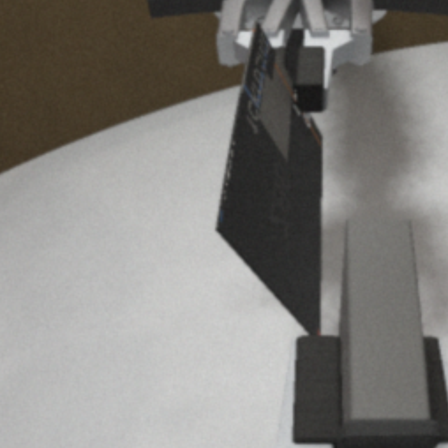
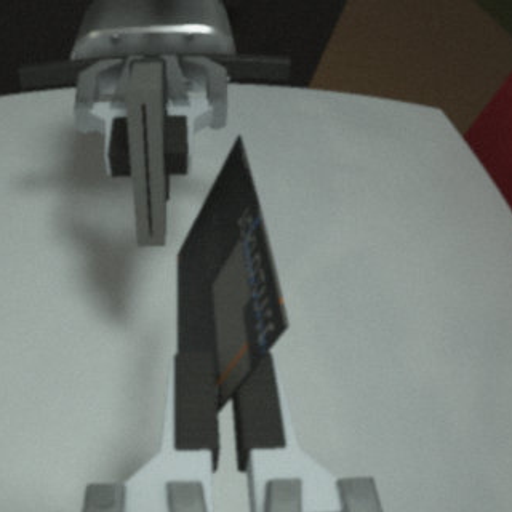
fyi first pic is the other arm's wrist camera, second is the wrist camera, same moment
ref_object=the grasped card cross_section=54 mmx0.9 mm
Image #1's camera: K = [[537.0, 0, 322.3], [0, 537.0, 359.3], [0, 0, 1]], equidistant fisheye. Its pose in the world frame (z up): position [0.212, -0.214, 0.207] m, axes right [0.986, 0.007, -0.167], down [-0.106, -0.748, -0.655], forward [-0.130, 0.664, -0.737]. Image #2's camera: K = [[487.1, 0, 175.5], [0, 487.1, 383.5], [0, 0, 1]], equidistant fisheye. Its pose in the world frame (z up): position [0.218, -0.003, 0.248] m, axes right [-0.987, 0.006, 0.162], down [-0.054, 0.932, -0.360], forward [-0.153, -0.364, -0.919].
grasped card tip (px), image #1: (276, 297)
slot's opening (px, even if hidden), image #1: (365, 314)
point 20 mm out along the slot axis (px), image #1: (361, 241)
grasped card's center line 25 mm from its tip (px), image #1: (281, 216)
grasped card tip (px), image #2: (206, 199)
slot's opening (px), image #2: (147, 174)
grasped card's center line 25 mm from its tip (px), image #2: (210, 241)
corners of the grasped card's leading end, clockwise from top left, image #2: (236, 137), (239, 138), (180, 253), (177, 253)
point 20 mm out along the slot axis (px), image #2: (145, 203)
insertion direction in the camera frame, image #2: [-0.01, -0.79, 0.61]
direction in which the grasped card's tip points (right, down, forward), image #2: [0.00, -0.79, 0.61]
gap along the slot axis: 0.0081 m
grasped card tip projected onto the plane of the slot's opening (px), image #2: (204, 188)
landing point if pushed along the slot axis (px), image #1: (274, 327)
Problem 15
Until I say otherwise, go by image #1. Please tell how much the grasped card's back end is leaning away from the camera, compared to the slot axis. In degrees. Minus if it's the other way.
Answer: 0.0
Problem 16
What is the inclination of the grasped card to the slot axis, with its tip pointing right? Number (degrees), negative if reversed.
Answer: -0.3
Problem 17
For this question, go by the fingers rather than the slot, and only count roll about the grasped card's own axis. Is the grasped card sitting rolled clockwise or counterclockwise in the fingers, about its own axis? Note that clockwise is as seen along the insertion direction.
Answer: clockwise
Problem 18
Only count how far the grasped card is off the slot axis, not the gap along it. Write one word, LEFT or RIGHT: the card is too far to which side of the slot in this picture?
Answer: LEFT
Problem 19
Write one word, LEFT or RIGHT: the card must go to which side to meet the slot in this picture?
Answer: RIGHT
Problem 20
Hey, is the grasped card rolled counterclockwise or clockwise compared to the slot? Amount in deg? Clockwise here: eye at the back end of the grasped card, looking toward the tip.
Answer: 22.1° clockwise
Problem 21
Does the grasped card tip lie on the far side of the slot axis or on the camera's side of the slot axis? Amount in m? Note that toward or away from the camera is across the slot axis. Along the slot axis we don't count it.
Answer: 0.0061 m to the far side
